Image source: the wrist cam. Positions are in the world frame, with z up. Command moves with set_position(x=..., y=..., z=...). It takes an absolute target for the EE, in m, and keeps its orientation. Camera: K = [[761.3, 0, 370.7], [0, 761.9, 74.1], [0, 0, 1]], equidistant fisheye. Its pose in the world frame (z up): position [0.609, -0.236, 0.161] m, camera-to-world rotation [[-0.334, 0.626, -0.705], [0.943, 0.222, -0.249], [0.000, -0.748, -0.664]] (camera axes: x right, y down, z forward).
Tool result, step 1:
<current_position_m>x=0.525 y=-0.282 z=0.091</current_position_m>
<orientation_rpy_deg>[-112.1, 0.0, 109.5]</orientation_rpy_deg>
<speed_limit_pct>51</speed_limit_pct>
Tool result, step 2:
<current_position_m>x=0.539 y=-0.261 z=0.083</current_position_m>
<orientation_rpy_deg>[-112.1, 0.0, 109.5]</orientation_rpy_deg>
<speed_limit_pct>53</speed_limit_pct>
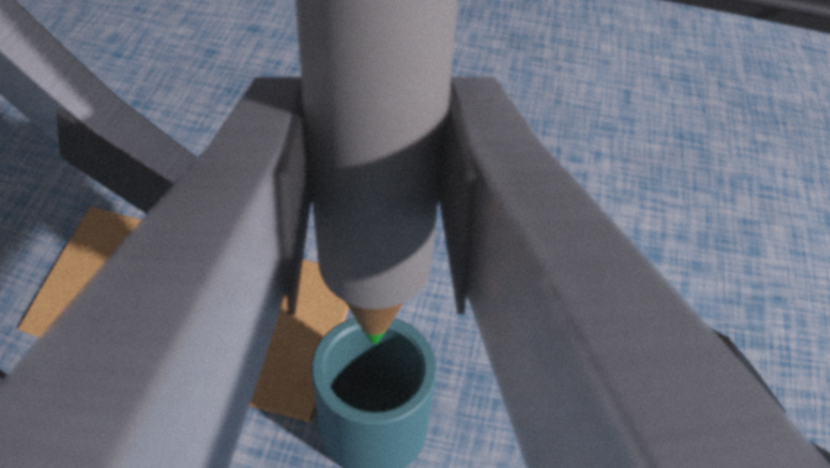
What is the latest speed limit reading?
53%
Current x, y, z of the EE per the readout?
x=0.539 y=-0.261 z=0.083
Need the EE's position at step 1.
x=0.525 y=-0.282 z=0.091
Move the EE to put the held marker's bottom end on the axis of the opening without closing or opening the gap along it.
set_position(x=0.539, y=-0.261, z=0.083)
